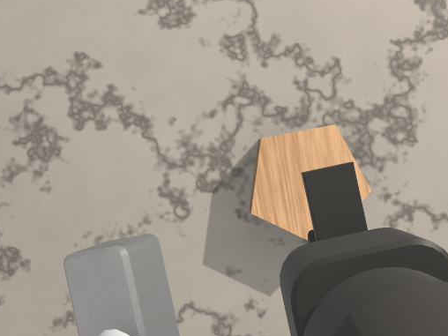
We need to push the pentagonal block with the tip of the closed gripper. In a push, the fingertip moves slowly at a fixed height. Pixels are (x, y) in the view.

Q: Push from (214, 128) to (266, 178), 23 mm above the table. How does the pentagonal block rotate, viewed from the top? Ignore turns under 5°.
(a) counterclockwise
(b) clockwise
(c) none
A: a
